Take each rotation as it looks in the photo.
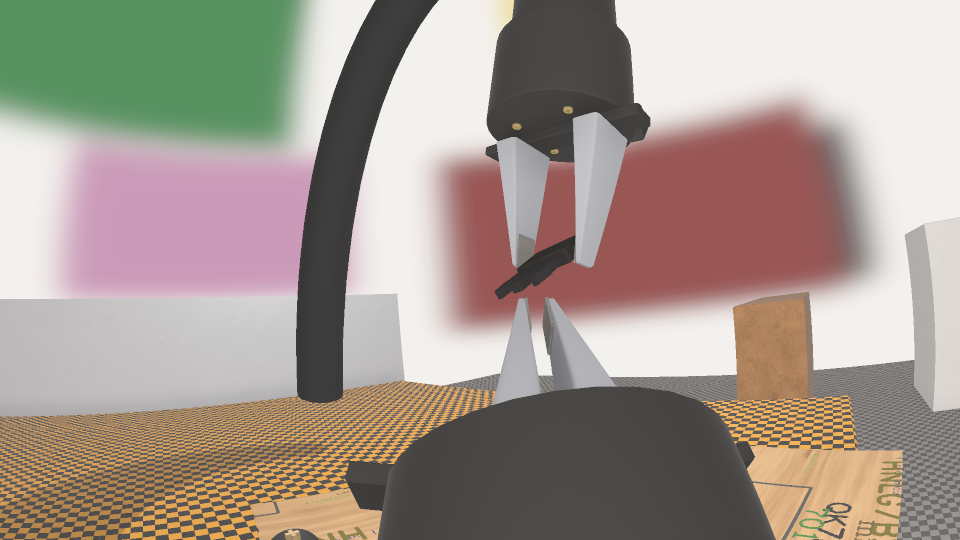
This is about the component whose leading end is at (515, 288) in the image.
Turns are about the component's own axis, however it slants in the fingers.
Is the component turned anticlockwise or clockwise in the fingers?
Anticlockwise
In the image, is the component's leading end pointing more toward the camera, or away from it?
Toward
